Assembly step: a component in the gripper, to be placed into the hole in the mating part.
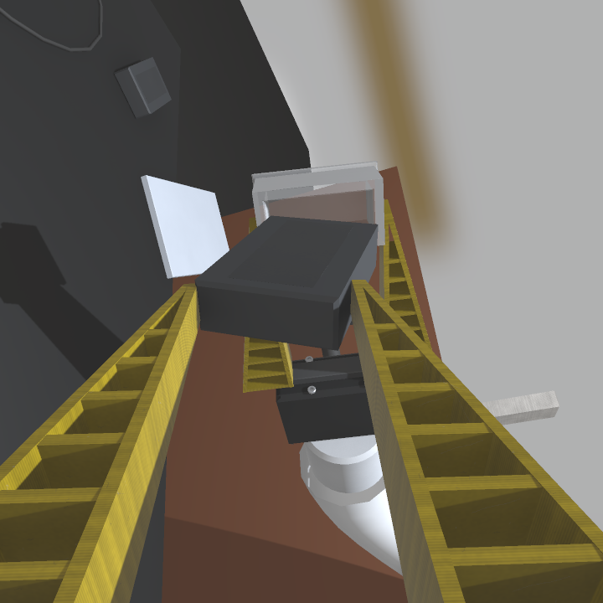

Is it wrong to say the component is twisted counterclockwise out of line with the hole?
Yes
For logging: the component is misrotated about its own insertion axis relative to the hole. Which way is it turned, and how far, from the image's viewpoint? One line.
clockwise 5 degrees
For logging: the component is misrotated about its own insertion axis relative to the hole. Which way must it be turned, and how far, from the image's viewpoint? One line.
counterclockwise 5 degrees
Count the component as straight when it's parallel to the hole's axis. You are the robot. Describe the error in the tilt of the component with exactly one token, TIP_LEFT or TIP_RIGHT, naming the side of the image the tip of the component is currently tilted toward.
TIP_RIGHT
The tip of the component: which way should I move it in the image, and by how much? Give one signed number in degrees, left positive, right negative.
18°
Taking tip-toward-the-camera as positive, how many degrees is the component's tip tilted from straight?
-4 degrees
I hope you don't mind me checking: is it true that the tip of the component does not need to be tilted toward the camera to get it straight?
No
